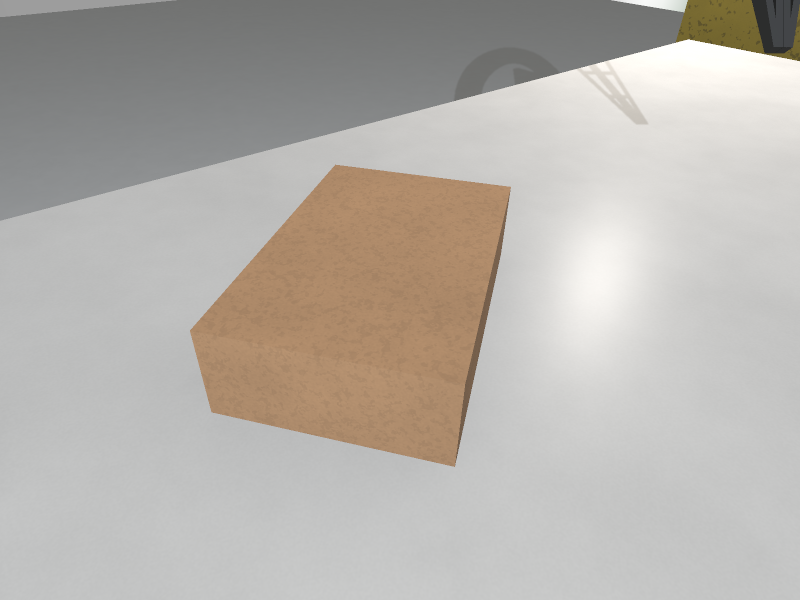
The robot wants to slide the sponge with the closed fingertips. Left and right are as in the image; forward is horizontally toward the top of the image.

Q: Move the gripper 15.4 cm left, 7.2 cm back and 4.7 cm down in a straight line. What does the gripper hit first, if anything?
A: The sponge
